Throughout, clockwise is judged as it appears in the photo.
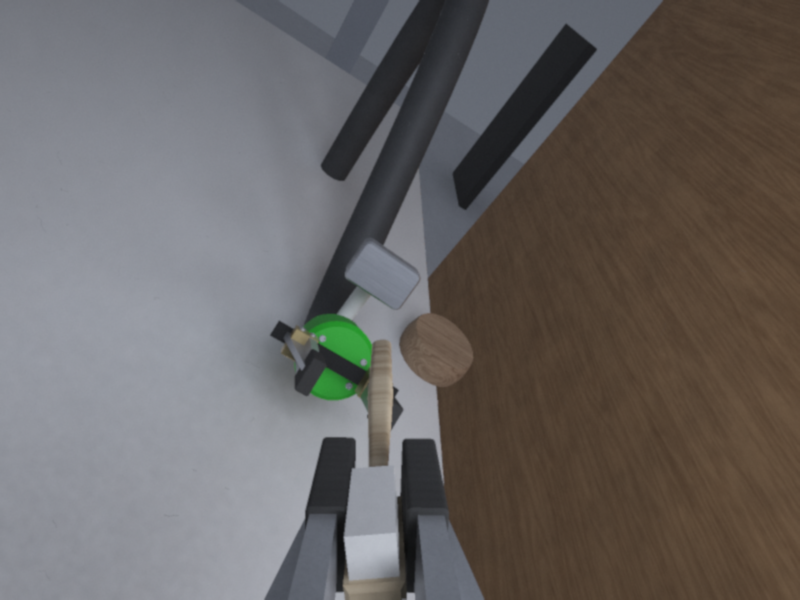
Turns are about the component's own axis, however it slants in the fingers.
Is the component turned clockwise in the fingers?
No
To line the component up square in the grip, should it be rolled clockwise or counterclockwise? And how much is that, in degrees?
Clockwise, 6.1°
